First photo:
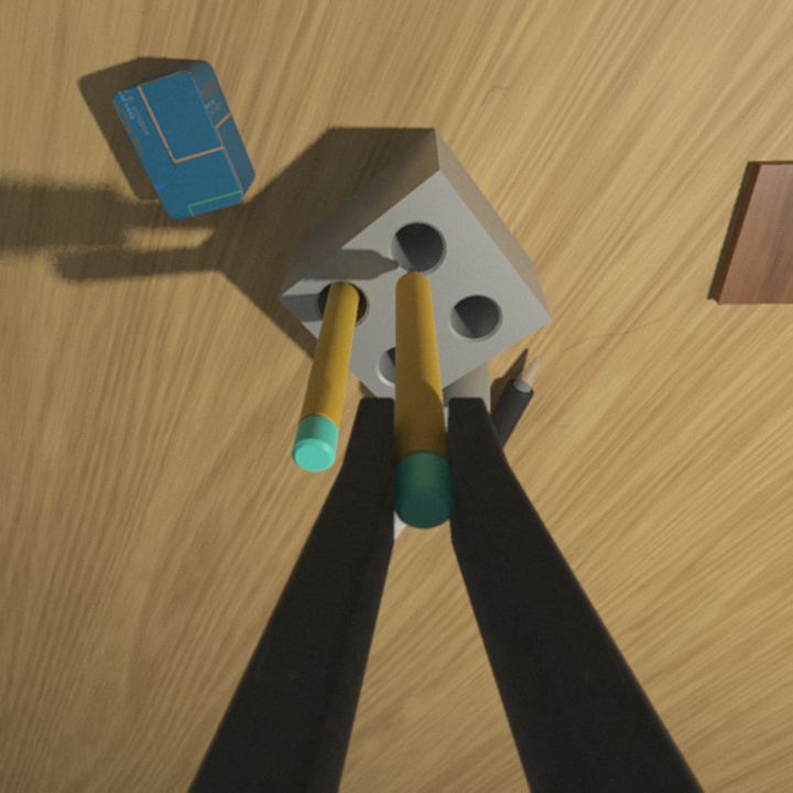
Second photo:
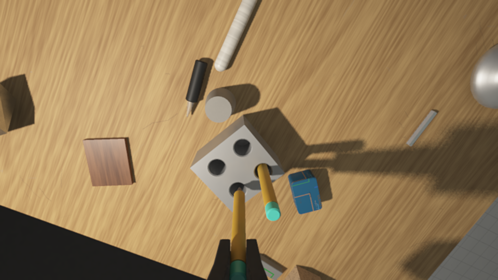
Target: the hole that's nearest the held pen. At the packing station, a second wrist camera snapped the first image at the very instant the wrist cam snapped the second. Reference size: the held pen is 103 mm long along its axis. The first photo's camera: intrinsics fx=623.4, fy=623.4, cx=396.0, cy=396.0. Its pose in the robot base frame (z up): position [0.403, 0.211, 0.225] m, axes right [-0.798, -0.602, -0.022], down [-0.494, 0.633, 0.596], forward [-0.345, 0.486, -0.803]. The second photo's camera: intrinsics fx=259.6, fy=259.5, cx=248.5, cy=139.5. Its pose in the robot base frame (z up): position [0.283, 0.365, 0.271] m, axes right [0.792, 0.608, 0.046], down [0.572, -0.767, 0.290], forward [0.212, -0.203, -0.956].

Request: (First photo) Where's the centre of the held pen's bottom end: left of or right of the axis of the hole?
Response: left
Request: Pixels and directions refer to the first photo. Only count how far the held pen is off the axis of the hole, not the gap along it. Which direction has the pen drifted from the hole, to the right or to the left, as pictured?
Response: It has drifted to the left.
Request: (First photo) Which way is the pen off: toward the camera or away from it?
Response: Away from the camera, 5.0 mm.
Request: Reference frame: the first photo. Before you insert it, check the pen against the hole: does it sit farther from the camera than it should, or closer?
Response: Farther
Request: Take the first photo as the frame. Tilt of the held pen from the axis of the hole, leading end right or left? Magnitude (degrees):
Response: 1° left
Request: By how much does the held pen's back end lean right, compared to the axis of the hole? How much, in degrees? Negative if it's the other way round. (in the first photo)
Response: 1
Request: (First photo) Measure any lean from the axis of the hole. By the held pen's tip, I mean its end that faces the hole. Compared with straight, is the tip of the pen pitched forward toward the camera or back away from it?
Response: The tip is pitched back away from the camera.
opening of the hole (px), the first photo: [416, 249]
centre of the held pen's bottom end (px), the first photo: [411, 269]
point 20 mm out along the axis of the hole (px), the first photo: [417, 279]
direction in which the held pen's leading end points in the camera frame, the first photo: [0.00, -0.56, 0.83]
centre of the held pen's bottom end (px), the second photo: [239, 187]
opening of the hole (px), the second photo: [238, 190]
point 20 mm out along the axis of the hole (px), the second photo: [238, 201]
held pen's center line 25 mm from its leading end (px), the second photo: [239, 202]
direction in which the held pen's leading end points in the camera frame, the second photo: [-0.02, -0.34, 0.94]
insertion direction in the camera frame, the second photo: [-0.05, -0.29, 0.96]
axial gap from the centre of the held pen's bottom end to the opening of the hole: 3.3 mm
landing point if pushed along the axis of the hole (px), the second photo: [239, 185]
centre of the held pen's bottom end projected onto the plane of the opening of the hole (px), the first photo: [411, 264]
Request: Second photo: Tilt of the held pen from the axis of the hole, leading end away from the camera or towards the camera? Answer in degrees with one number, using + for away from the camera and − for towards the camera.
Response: -3
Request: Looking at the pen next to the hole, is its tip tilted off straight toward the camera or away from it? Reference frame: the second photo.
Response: Its tip is tilted off toward the camera.
